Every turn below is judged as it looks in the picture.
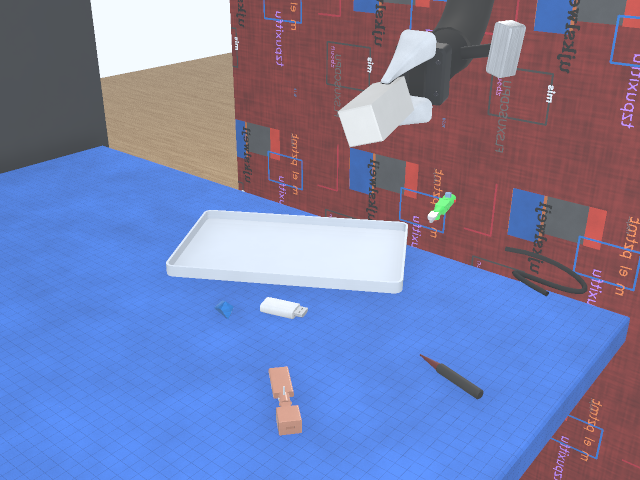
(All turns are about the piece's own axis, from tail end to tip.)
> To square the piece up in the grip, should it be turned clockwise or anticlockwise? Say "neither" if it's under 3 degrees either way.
clockwise
